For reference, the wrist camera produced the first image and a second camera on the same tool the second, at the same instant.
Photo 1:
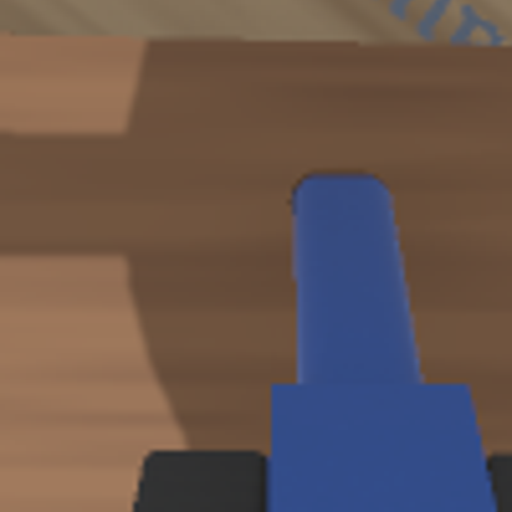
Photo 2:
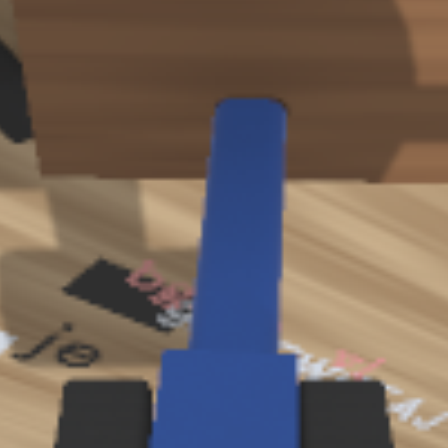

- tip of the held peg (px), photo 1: [342, 203]
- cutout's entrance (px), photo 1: [341, 202]
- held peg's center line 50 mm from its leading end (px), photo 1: [367, 461]
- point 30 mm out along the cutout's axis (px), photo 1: [339, 226]
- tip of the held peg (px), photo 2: [250, 116]
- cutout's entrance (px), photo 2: [251, 110]
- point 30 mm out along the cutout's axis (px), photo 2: [249, 309]
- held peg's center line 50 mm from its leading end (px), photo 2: [230, 392]
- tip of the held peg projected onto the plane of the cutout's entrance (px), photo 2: [250, 110]
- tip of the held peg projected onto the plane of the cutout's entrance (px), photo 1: [342, 202]
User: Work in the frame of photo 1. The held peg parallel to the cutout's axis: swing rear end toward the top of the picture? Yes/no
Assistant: yes
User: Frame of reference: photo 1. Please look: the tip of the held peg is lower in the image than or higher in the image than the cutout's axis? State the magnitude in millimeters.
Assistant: 0.0 mm
